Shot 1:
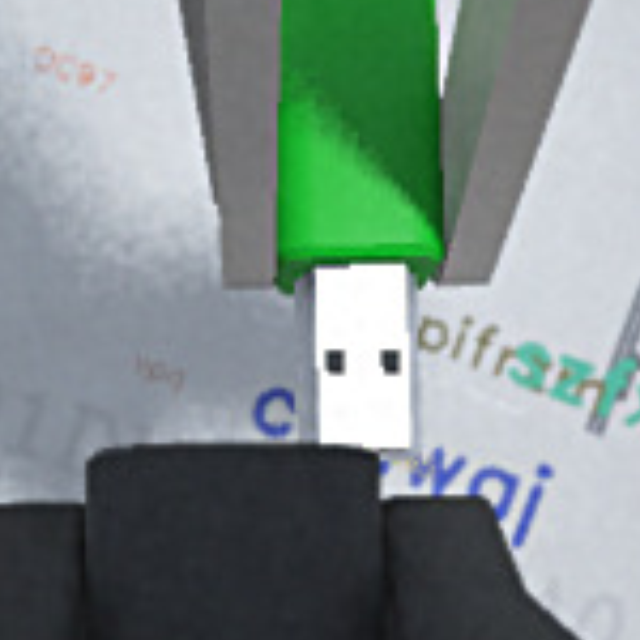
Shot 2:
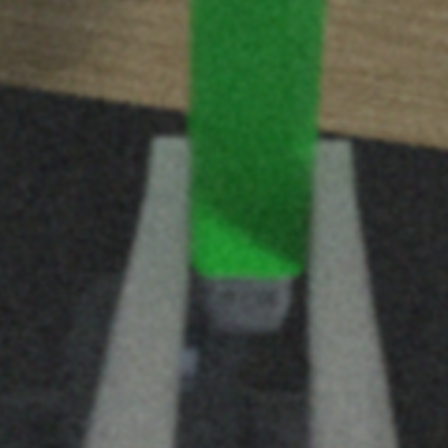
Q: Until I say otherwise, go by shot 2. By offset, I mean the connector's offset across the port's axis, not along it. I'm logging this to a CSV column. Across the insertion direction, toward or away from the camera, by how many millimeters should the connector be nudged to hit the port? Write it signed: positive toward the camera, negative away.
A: 5.3
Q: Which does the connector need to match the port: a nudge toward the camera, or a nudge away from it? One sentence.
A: It needs a nudge toward the camera.
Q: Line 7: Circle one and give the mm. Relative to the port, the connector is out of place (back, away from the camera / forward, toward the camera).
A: Back, away from the camera, 5.3 mm
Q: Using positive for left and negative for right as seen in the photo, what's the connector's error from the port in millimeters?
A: -8.1 mm
